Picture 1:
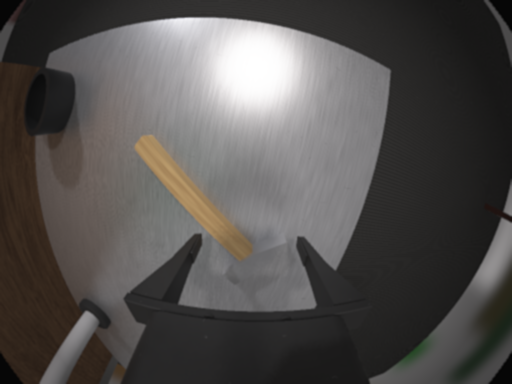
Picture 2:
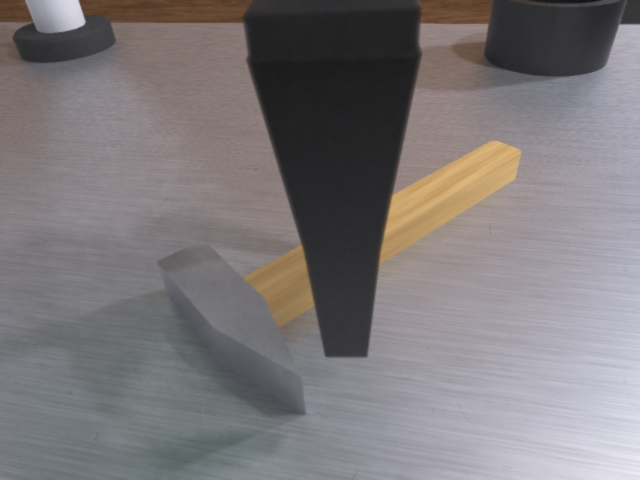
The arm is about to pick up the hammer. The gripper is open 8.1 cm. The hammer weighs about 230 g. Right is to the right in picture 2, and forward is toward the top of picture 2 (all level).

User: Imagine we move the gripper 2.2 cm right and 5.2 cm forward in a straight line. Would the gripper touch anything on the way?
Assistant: No.
